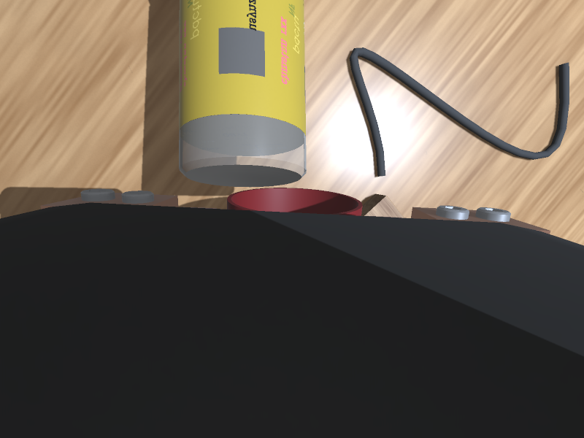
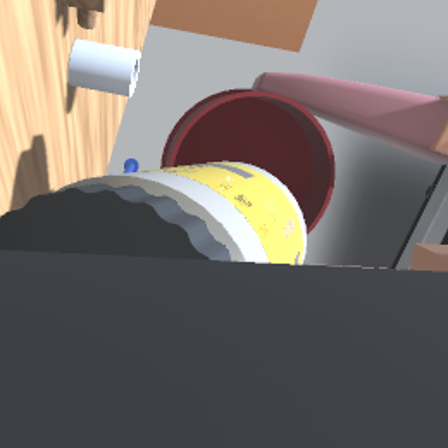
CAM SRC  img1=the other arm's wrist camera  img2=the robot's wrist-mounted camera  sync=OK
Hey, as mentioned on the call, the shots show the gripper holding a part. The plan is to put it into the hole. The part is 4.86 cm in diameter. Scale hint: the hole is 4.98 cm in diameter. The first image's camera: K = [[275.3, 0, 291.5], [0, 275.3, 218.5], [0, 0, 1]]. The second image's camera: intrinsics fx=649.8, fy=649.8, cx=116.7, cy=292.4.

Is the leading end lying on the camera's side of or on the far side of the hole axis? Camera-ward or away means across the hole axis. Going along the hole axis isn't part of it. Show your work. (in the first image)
Leading end at [245, 178], hole at [294, 198]
Gap along the axis ≈ 7.2 mm
Pushed straight in, it lands at [245, 196]
Its miss has a component of 1.4 px away from the camera
Scale that way ≈ 0.5 px/mm
Offset = 1.4 / 0.5 = 2.8 mm
Final answer: Far side

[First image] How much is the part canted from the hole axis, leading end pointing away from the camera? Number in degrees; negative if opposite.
-18

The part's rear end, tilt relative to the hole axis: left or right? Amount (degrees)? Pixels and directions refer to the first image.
2° left

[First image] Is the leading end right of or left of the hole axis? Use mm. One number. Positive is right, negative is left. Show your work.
Leading end at [245, 178], hole at [294, 198]
Gap along the axis ≈ 7.2 mm
Pushed straight in, it lands at [245, 196]
Its miss has a component of 49.6 px left
Scale that way ≈ 2.5 px/mm
Offset = 49.6 / 2.5 = 19.8 mm
Final answer: -19.8
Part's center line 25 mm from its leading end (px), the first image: [244, 116]
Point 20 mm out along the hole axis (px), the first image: [297, 146]
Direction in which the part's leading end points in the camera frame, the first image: [0.01, 1.00, -0.04]
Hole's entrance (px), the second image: [251, 178]
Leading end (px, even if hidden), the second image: [226, 240]
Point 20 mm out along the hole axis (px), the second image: [262, 185]
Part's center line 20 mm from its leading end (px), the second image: [213, 249]
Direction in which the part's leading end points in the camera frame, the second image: [0.34, -0.21, 0.92]
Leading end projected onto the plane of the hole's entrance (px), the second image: [224, 235]
